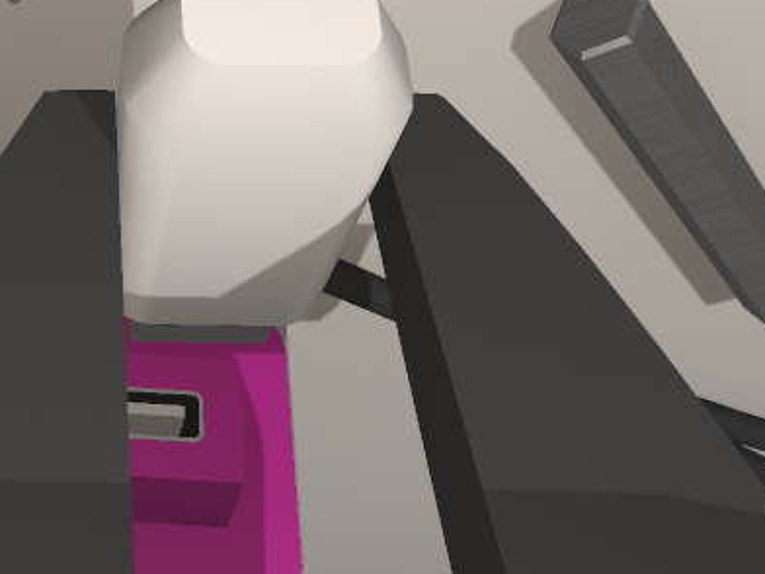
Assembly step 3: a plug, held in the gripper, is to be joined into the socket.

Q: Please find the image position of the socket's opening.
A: [143, 413]
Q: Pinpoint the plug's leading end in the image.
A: [196, 319]
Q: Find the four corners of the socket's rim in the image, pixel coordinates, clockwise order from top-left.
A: [88, 388], [198, 395], [199, 438], [87, 431]
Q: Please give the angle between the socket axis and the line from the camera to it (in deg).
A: 25°
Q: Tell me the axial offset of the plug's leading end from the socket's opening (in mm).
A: 34.0 mm
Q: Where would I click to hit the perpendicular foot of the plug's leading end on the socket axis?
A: [176, 261]
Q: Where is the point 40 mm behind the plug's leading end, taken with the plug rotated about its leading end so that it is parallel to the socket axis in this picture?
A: [273, 27]
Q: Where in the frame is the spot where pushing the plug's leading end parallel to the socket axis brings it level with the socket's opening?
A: [158, 464]
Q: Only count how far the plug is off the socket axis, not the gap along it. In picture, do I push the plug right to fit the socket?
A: No
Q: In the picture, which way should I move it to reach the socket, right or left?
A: left
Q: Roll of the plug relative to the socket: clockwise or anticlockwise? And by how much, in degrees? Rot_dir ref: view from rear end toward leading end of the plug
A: anticlockwise, 2°
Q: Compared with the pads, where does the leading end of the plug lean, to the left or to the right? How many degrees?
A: 0°
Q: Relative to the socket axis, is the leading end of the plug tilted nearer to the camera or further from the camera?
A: further
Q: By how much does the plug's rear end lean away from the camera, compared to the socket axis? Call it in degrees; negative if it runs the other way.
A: -8
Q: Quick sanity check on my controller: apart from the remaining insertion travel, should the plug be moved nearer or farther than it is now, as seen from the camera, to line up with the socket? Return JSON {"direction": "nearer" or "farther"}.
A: {"direction": "farther"}
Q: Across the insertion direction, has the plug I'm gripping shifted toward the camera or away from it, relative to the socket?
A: It has shifted toward the camera.
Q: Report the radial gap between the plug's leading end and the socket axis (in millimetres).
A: 6.1 mm
